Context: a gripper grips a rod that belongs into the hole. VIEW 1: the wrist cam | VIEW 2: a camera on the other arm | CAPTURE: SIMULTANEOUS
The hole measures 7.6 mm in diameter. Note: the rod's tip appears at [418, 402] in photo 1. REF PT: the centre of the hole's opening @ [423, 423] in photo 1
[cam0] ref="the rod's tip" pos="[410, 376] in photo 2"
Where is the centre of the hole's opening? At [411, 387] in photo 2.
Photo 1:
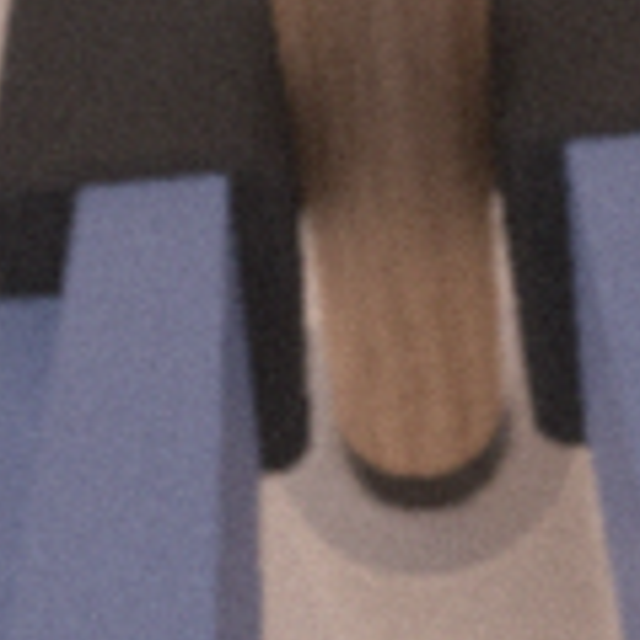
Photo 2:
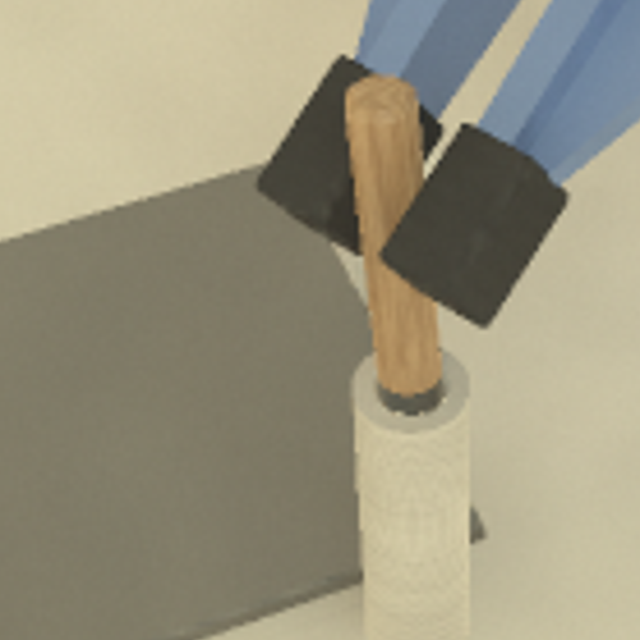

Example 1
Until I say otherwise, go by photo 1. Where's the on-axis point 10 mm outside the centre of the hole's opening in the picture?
[400, 327]
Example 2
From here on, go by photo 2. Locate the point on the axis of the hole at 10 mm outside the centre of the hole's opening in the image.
[409, 331]
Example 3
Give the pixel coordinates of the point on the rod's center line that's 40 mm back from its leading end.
[383, 122]
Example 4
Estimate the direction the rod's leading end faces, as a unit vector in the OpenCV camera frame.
[0.00, 0.67, 0.75]
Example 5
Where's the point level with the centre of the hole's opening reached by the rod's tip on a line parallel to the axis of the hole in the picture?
[410, 387]
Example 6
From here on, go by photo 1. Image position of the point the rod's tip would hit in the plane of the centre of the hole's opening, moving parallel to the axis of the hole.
[423, 421]
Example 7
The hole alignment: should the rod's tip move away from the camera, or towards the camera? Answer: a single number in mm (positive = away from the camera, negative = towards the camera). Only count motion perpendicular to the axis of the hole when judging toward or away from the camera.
-0.1
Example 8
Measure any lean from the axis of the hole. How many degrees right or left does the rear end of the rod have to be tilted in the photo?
3° left.
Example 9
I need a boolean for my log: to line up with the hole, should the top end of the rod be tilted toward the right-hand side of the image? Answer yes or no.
no
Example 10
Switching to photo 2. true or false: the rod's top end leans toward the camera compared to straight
false
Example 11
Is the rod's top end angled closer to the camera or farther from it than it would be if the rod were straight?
It's angled farther from the camera.
